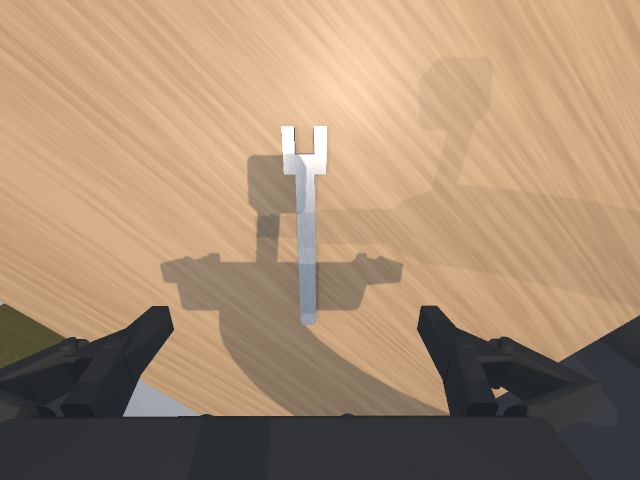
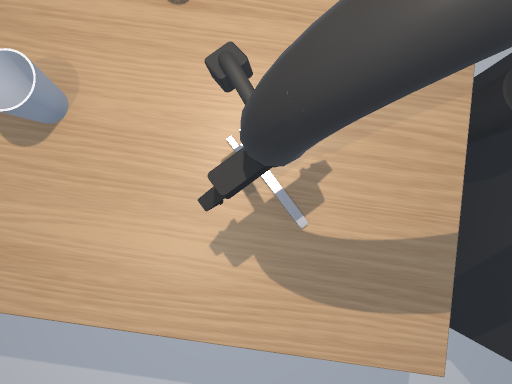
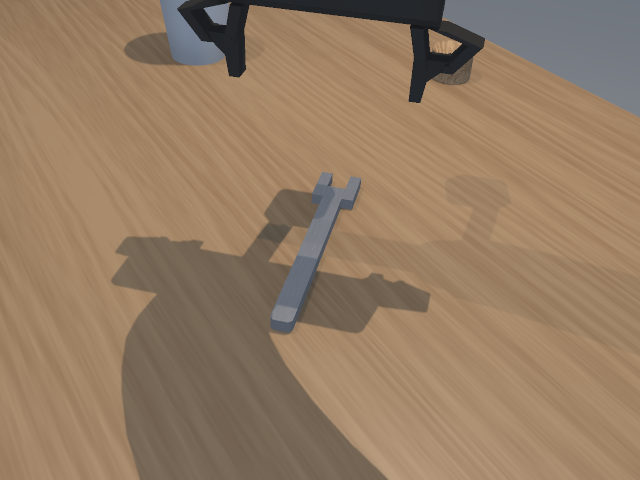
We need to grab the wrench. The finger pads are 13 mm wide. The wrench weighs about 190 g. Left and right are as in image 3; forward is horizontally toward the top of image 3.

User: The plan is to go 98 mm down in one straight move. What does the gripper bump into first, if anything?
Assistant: Nothing
